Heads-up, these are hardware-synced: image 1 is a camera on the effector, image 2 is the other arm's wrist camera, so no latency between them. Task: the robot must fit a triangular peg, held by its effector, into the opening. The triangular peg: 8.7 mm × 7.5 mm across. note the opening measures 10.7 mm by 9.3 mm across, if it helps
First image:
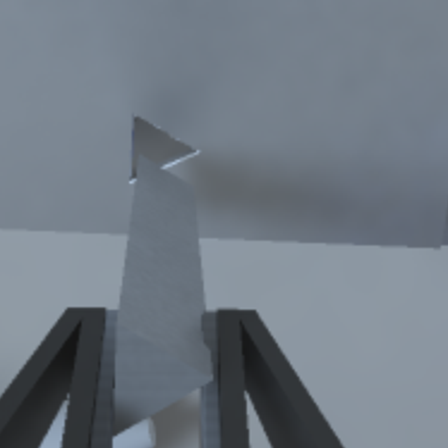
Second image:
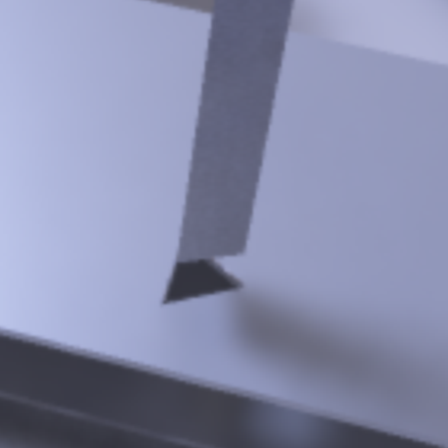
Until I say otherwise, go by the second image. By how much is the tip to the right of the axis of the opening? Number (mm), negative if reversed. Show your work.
Tip at (203, 245), opening at (197, 274)
Gap along the axis ≈ 7.9 mm
Pushed straight in, it lands at (200, 280)
Its miss has a component of 3.7 px to the right
Scale that way ≈ 7.93 px/mm
Offset = 3.7 / 7.93 = 0.5 mm
Final answer: 0.5
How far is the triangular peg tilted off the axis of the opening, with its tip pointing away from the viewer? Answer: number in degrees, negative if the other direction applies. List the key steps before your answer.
If it were straight, the triangular peg would be seen about 34° from end-on
It's seen about 52° from end-on
Its rear end leans 52 - 34 = 18° away from the viewer, so its tip points toward the viewer
Final answer: -18
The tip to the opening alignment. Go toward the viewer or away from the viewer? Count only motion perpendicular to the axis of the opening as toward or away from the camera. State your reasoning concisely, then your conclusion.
The second image: tip at (203, 245), opening at (197, 274)
The first image: tip at (156, 186), opening at (154, 150)
Let g be the gap along the axis, d the offset away from the second image's camera, and s the offset to the right in the second image
s ≈ 0.5 mm
In the second image it looks 3.5 mm out along the axis: 0.54 g + 0.84 d = 3.5
In the first image it looks 4.7 mm out along the axis: 0.51 g - 0.84 d - 0.15 s = 4.7
Solving: g = 7.9 mm, d = -0.9 mm
Final answer: away
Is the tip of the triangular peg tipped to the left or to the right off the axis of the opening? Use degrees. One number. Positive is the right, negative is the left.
-3
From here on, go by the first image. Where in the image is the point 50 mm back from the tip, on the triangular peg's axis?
(148, 354)
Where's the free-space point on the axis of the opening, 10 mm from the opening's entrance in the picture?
(151, 189)
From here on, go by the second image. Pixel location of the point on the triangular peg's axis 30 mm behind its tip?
(240, 18)
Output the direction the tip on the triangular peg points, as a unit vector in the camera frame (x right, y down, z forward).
[-0.08, 0.69, 0.72]
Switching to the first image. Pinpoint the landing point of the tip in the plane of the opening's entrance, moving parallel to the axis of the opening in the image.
(158, 155)
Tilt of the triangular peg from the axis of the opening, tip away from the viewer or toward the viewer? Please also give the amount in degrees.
away, 18°
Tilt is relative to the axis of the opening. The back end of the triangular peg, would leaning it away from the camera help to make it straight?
Yes
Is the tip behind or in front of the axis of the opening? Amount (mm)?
behind, 0.8 mm
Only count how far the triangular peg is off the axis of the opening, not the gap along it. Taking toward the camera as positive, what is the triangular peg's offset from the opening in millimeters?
-0.8 mm
